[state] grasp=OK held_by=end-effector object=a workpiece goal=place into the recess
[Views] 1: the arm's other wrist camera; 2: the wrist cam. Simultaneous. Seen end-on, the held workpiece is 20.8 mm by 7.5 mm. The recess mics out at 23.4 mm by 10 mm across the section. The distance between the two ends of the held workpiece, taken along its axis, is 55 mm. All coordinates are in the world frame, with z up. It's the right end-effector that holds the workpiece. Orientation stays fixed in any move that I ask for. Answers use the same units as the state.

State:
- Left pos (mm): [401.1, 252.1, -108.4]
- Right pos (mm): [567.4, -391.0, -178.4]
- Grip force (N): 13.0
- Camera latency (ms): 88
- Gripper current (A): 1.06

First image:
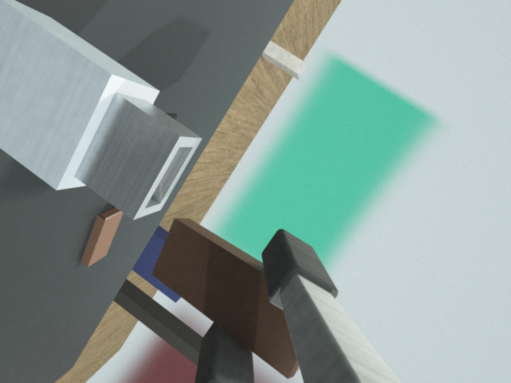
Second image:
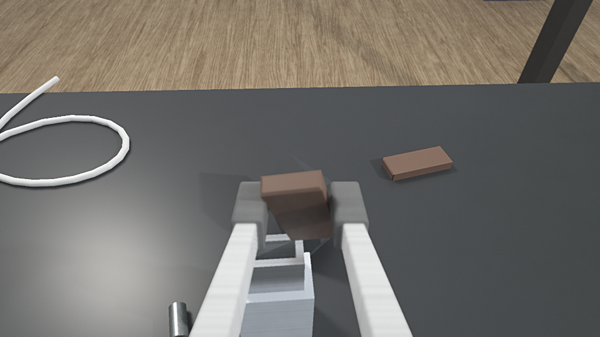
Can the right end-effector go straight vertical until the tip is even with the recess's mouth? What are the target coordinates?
[567.4, -391.0, -189.9]
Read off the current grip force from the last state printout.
13.0 N
